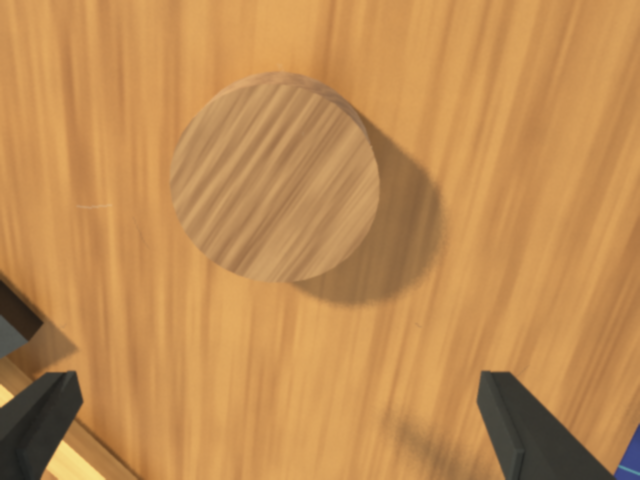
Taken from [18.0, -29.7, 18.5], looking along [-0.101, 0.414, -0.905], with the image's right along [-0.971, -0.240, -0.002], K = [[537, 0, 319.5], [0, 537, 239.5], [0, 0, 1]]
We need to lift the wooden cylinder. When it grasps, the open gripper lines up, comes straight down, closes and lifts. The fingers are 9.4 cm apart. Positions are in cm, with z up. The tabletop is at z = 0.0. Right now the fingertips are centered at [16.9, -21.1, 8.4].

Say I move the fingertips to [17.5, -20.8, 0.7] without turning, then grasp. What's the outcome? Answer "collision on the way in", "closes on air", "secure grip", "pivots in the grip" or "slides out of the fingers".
slides out of the fingers

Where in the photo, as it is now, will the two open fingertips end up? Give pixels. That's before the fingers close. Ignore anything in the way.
[148, 248] and [403, 247]

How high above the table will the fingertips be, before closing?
0.7 cm

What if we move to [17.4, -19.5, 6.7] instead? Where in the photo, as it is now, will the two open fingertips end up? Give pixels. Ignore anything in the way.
[86, 386] and [424, 386]

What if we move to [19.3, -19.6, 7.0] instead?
[11, 377] and [360, 377]

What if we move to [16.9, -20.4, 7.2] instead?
[98, 375] and [455, 375]

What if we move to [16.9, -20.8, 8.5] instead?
[79, 399] and [472, 399]

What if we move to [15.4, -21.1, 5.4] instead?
[178, 325] and [501, 325]

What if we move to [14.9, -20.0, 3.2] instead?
[203, 319] and [481, 318]
